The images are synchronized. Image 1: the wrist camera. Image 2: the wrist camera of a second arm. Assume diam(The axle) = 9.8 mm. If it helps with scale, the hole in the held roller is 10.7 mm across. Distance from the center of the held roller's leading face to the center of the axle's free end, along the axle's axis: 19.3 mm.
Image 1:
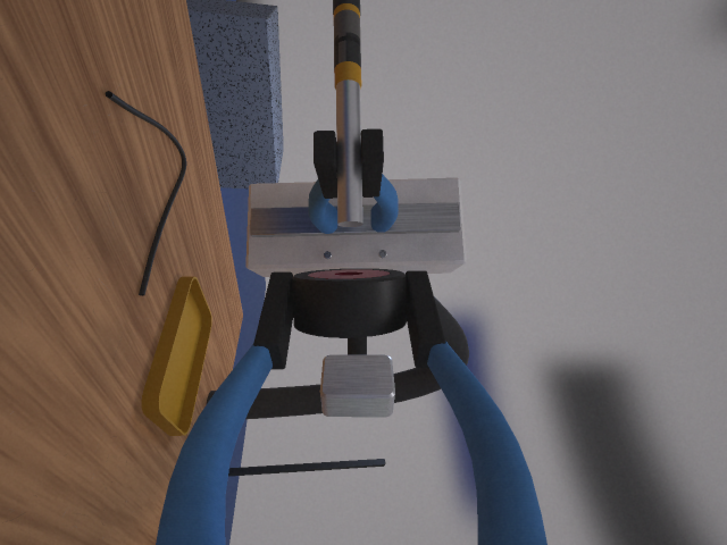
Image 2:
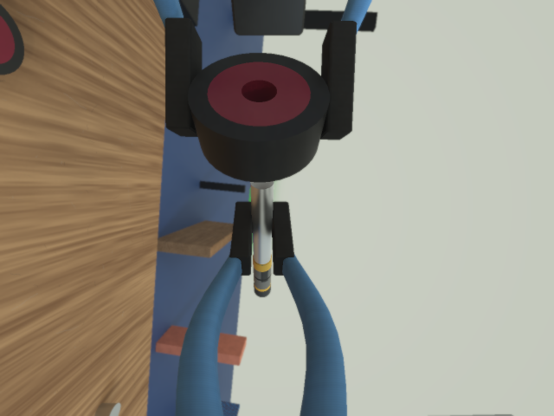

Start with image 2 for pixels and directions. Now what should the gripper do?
Tilt the held roller's rear end 12° further from the camera, pivoting on its leading end. Shift the held roller 0.7 mm to the right and 2.1 mm nearer to the camera. Then push it straight on.

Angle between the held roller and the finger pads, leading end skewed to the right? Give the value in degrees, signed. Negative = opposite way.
-1
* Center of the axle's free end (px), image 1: [350, 224]
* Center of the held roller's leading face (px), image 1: [348, 273]
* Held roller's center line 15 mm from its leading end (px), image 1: [349, 312]
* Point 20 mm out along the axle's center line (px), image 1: [351, 275]
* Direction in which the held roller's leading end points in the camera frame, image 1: [-0.02, -1.00, -0.10]
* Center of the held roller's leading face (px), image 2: [259, 136]
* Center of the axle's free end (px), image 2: [262, 181]
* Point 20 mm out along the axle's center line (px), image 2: [261, 138]
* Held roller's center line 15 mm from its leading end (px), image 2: [259, 100]
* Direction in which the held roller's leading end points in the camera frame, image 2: [-0.02, 0.53, 0.85]
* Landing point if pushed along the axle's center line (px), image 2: [260, 177]
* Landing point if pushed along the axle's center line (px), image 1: [348, 223]

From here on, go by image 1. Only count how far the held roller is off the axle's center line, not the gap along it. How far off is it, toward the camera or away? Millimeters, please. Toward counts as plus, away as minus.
+2.0 mm

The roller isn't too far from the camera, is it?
No, it isn't.
